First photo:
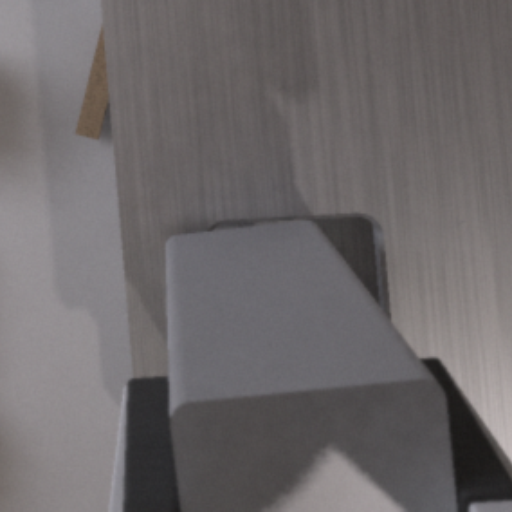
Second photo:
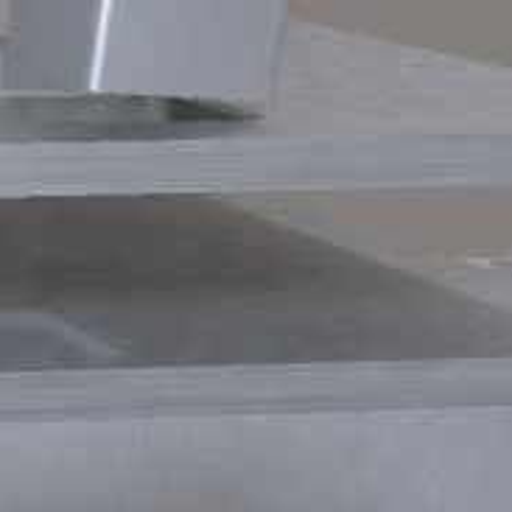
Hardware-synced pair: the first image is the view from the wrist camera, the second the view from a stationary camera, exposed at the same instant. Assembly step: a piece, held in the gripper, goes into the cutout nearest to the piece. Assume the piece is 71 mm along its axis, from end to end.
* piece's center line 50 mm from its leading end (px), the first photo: (290, 429)
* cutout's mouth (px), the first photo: (297, 304)
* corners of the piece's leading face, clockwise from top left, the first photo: (163, 236), (319, 219), (335, 370), (182, 385)
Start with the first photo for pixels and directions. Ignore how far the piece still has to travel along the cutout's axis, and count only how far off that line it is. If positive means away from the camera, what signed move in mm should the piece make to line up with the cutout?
+1.7 mm
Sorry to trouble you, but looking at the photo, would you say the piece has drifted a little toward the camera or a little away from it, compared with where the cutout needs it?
toward
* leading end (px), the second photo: (132, 94)
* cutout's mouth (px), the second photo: (112, 104)
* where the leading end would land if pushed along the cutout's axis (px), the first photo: (249, 299)
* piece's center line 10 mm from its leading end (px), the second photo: (142, 28)
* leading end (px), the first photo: (249, 303)
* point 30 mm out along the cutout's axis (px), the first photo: (308, 356)
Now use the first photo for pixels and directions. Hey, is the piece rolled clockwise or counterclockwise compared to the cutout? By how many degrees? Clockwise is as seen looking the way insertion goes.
counterclockwise, 1.8°
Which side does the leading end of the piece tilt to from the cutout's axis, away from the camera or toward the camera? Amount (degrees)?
toward, 4.6°
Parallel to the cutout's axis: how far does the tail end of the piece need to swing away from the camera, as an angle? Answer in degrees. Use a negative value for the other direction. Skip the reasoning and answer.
-4.6
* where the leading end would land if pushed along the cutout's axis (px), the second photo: (130, 113)
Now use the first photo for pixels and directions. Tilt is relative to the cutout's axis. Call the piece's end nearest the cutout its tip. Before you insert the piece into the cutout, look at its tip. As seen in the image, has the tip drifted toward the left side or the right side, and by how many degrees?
The left side, 6.2 degrees
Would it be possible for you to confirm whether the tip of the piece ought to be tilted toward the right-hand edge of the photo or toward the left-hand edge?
It ought to be tilted toward the right-hand edge.
